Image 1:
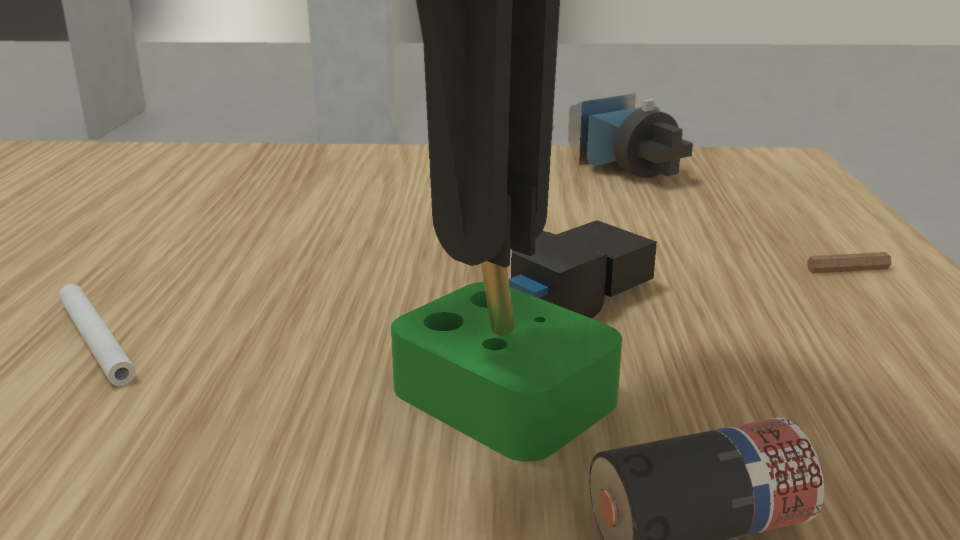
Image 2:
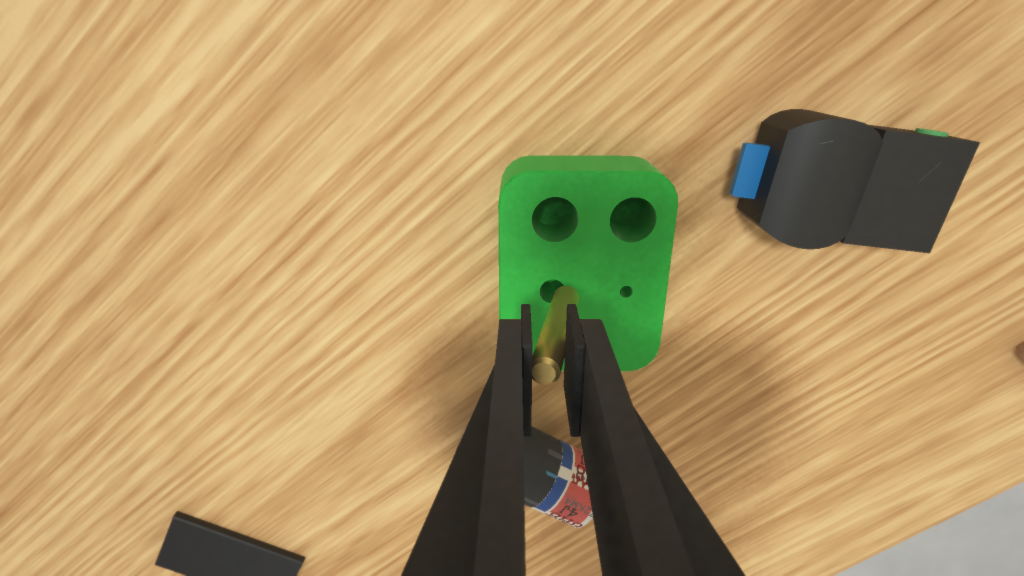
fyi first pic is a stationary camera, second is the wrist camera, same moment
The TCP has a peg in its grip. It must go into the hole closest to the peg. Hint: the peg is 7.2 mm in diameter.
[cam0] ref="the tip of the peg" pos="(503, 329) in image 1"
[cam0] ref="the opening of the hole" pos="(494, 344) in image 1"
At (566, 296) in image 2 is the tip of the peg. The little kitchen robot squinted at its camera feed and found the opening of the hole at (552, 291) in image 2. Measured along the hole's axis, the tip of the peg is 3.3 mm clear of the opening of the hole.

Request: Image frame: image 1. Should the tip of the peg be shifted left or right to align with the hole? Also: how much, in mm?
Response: 2.5 mm left
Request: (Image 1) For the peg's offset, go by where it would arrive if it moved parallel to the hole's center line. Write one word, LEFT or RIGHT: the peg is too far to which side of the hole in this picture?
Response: RIGHT
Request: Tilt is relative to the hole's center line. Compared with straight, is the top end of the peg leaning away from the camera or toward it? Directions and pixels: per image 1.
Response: Toward
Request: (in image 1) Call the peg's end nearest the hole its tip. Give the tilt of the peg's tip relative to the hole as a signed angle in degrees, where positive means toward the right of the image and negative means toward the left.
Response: +7°
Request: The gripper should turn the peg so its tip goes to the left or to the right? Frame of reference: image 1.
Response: So the tip goes to the left.
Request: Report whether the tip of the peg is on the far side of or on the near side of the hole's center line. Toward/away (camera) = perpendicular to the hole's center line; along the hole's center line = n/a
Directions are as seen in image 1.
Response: far side
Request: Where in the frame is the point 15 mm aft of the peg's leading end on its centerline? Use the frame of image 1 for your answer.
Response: (497, 289)
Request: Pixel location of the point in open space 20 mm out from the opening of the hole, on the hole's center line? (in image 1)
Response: (495, 283)
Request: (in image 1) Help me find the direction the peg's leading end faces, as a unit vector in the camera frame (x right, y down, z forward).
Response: [0.13, 0.83, 0.54]
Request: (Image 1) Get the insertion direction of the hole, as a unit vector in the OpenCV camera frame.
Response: [0.00, 0.92, 0.40]
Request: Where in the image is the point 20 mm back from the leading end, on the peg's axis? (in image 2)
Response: (557, 328)
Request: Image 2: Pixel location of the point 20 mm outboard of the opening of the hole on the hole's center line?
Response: (557, 322)
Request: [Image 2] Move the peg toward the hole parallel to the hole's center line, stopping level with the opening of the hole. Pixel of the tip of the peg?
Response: (565, 291)
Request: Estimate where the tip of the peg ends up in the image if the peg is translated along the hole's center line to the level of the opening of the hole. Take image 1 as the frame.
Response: (503, 339)
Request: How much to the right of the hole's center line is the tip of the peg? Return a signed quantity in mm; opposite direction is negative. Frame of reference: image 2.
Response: +3.8
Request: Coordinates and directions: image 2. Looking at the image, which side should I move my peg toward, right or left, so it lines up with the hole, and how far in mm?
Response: Left, 3.8 mm
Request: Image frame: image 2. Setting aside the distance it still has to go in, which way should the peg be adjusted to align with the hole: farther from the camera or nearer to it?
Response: Nearer
